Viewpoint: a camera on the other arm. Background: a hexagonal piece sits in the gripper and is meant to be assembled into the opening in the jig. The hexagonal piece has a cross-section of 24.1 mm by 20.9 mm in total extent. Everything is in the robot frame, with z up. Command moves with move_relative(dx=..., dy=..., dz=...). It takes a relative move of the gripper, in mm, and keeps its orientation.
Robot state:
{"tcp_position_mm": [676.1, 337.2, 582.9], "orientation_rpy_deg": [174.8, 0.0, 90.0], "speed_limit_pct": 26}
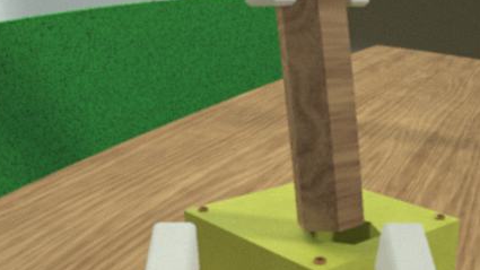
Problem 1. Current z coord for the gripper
582.9 mm

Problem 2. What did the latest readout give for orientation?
[174.8, 0.0, 90.0]

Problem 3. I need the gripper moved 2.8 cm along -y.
move_relative(dx=0.0, dy=-28.0, dz=0.0)
